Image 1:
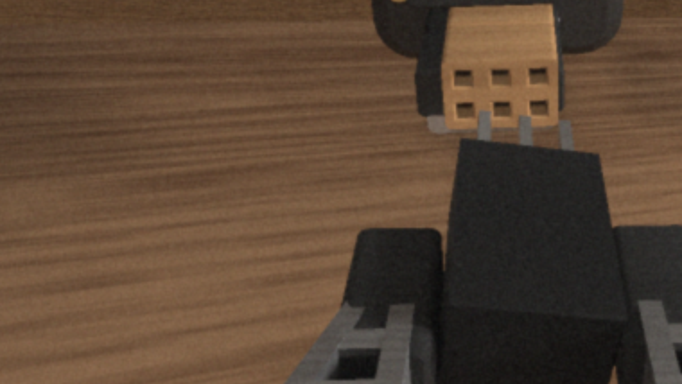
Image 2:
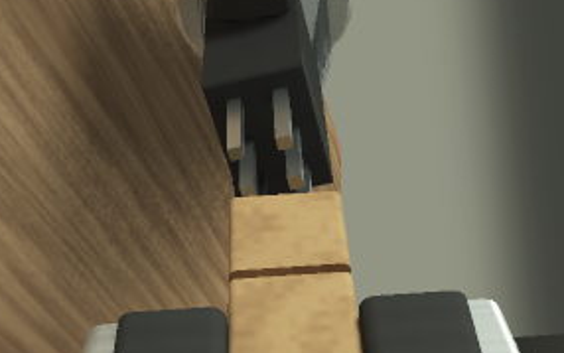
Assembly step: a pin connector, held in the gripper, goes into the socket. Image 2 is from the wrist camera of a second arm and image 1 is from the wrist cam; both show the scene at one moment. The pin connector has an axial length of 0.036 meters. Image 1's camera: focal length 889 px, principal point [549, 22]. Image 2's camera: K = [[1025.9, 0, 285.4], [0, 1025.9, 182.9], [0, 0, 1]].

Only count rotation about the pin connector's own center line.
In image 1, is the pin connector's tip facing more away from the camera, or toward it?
away

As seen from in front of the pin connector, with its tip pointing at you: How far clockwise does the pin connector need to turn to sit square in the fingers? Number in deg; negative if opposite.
9

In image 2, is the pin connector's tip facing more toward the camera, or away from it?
toward
